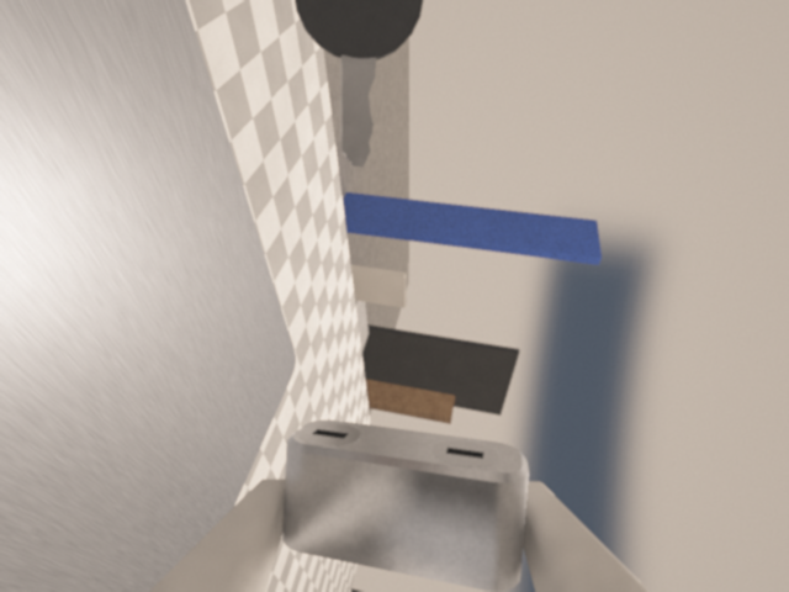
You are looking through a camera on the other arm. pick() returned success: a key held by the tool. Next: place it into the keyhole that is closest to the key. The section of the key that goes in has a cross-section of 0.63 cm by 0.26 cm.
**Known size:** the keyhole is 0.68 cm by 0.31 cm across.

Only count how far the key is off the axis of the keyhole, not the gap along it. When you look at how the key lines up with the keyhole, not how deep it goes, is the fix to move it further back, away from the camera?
No
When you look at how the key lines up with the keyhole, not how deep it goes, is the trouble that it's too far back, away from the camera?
Yes
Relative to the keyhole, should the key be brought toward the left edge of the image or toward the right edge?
It should be brought toward the left edge.
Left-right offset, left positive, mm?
-2.8 mm
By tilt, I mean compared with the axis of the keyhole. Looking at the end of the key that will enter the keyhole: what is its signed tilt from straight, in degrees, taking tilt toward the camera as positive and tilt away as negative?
-15°
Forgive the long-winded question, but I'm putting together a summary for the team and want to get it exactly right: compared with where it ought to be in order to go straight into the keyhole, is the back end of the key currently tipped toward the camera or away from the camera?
Toward
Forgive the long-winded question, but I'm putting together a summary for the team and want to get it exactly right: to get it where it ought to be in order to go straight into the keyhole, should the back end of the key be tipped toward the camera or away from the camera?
Away
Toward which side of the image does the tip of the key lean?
Right
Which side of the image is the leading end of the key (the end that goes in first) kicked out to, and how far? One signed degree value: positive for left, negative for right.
-3°
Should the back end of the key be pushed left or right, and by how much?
Right, 3°
